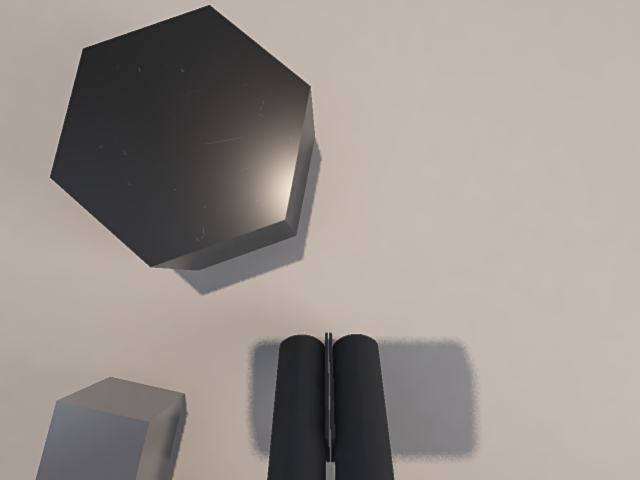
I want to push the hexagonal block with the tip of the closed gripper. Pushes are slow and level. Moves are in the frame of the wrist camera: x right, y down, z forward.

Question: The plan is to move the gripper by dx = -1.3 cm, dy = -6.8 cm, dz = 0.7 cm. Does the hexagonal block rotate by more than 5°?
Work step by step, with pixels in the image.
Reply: The push goes from (328, 347) to (287, 127).
In the image, it goes mostly up.
The center of mass is at (203, 154). Projected to the push's height, it's at (208, 159).
The push's line passes right of the center of mass.
Pushing up, right of the center of mass, turns it counterclockwise.
Answer: Yes.

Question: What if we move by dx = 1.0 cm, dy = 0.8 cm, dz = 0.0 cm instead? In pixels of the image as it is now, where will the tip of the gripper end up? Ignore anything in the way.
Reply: (360, 373)

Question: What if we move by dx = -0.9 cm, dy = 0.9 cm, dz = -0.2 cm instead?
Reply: (299, 380)

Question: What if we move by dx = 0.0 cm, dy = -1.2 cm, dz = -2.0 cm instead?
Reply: (331, 321)

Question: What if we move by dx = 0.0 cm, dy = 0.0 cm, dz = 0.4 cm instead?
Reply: (329, 344)

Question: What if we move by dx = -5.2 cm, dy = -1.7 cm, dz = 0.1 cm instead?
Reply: (155, 288)
